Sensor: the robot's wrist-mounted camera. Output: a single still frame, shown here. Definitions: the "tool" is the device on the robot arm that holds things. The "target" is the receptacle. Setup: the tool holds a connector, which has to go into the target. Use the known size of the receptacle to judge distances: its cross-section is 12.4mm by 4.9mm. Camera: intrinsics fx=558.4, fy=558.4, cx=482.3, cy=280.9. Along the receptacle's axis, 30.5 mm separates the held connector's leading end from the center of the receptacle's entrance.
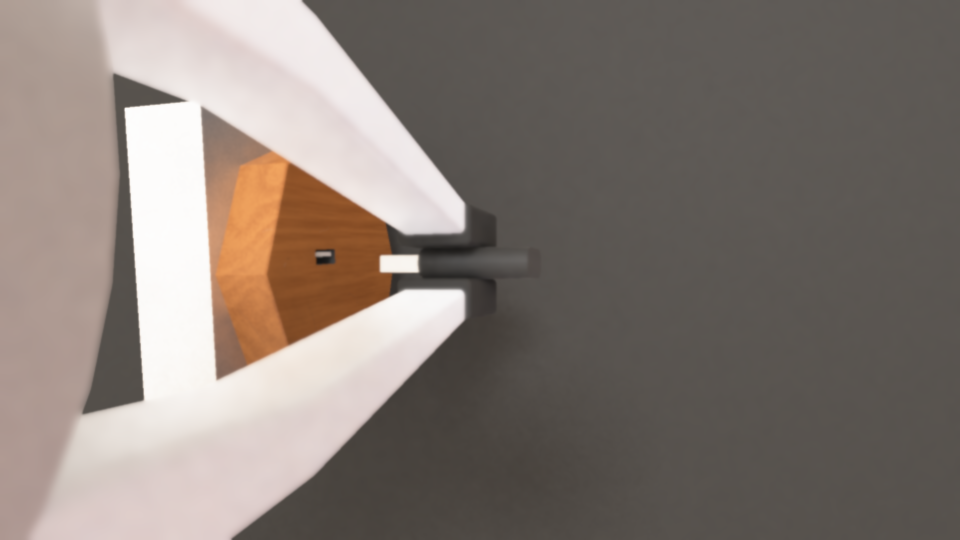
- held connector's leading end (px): [389, 264]
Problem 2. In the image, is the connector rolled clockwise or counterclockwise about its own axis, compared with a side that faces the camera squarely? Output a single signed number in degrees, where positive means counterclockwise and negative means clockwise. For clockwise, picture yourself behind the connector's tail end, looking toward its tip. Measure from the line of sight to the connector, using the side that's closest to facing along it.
-2
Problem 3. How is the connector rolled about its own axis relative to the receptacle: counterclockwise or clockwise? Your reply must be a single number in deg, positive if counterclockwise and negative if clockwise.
-4
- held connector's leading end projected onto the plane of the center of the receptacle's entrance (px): [290, 266]
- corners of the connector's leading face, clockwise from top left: [379, 255], [399, 257], [399, 273], [379, 272]
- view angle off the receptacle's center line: 61°
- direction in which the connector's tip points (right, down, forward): [-0.96, 0.00, 0.29]
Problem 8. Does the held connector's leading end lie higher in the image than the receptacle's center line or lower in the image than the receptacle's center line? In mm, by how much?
2.7 mm lower
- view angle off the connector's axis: 64°
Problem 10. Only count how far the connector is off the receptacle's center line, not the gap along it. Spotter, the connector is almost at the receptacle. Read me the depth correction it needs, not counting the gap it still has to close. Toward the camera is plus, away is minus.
-20.0 mm
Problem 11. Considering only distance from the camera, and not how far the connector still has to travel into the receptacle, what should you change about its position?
Move it farther from the camera
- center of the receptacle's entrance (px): [325, 256]
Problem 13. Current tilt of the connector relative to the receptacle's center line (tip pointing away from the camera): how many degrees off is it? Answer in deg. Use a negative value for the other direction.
3
